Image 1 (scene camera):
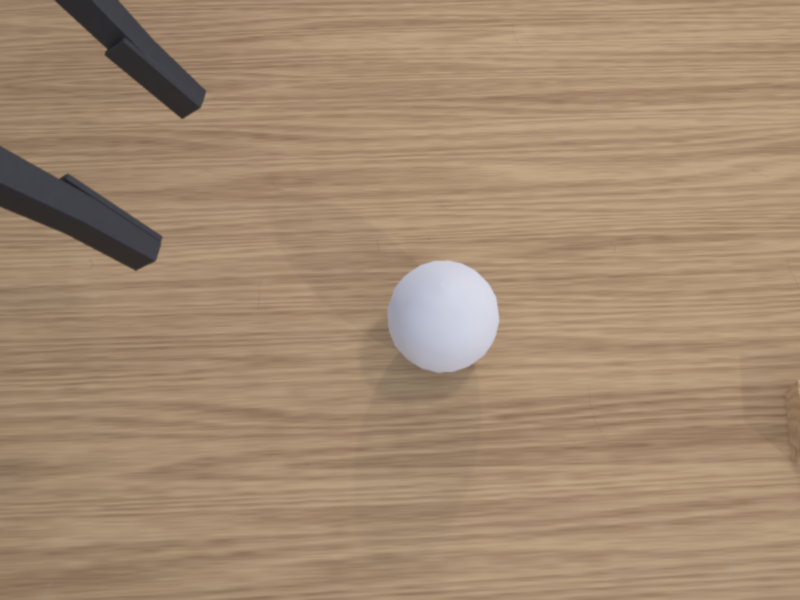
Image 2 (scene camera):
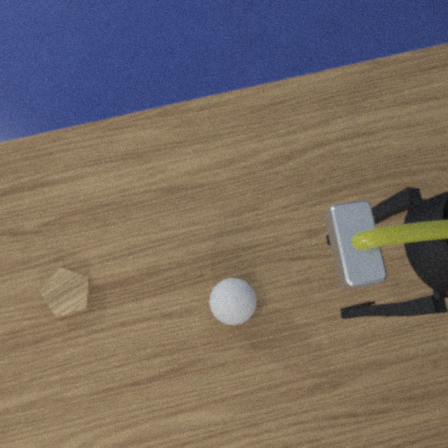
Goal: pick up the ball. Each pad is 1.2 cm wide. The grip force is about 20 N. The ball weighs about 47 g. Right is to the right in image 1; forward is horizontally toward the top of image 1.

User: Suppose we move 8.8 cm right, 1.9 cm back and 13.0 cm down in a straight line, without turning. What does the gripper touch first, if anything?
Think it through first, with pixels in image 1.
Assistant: Path of the gripper's tip: (173, 173) to (406, 377)
Height above the table: 11.7 cm to -1.3 cm
After 13.9 cm, a finger hits the table at (370, 427).
Answer: The table
